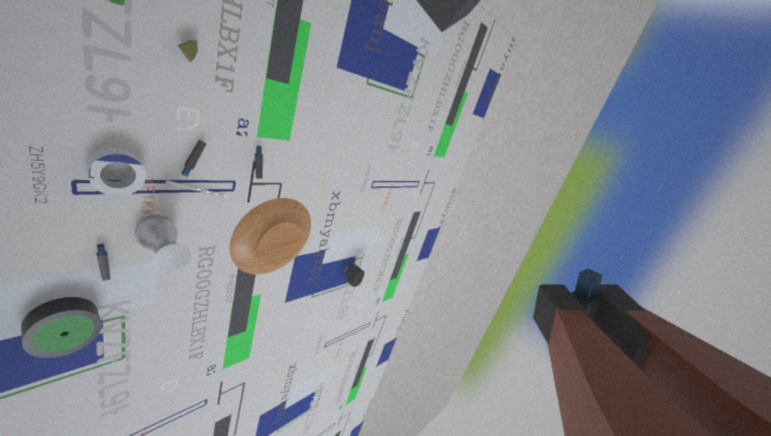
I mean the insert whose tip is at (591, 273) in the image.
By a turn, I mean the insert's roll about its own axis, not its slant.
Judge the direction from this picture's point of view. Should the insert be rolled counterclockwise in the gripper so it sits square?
No
